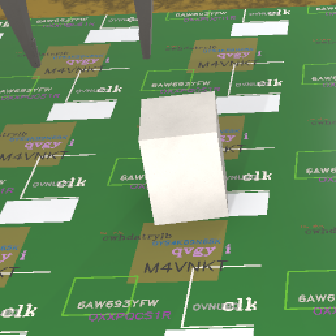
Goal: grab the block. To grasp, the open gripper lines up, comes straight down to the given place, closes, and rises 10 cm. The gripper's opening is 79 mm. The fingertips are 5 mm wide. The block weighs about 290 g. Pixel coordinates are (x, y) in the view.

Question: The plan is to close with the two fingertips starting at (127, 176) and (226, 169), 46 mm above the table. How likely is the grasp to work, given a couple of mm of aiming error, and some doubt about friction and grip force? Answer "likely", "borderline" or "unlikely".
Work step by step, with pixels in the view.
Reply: Way in: clear.
The fingers overlap it by 37 mm from their tips.
Width at the pads: 60 mm
Once gripped, the pads press on it head-on.
Weight: about 290 g
Center of mass: (185, 157), 32 mm horizontally from the middle of where it's gripped
The pads can hold that.
Answer: likely
